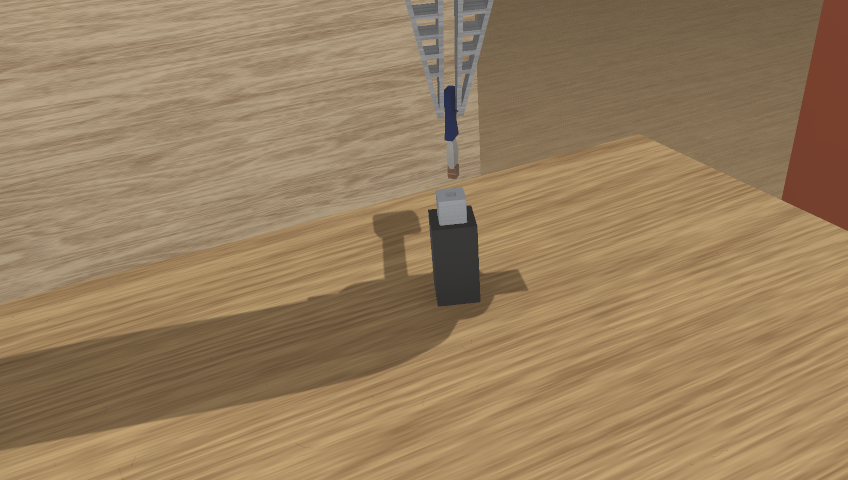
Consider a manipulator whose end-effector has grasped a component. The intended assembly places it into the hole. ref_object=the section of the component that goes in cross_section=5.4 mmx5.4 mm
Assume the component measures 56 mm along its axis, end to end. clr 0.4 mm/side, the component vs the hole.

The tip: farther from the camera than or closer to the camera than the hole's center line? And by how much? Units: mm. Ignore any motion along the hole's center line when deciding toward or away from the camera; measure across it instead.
farther, 2.0 mm

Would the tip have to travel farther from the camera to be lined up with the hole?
no

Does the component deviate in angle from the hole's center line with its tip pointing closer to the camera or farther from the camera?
farther

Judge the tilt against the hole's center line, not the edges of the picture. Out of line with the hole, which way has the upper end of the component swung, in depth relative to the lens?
Toward the lens

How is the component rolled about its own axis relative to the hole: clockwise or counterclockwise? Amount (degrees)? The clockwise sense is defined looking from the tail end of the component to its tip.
Unclear from this view: somewhere between 64 deg clockwise and 12 deg clockwise. A closer look or another angle would help.

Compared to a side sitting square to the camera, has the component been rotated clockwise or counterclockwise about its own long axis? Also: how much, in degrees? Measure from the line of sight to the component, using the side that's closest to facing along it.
Can't tell exactly from this view: somewhere between 62 deg clockwise and 10 deg clockwise. A closer look or another angle would help.

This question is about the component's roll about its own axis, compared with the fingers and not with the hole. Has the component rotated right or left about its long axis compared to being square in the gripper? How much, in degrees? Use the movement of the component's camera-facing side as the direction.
Hard to tell from this view: probably between 40 deg left and 12 deg right. I'd look again from closer, or from another side.
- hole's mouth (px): [450, 194]
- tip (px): [453, 176]
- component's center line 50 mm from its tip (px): [449, 98]
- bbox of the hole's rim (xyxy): [445, 191, 456, 197]
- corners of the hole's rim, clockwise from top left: [445, 192], [455, 191], [456, 196], [446, 197]
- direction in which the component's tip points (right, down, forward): [0.06, 0.84, 0.54]

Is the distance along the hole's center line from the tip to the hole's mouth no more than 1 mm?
no
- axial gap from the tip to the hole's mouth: 10.6 mm
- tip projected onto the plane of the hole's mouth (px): [454, 192]
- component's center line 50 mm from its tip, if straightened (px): [448, 96]
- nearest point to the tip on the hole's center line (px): [449, 178]
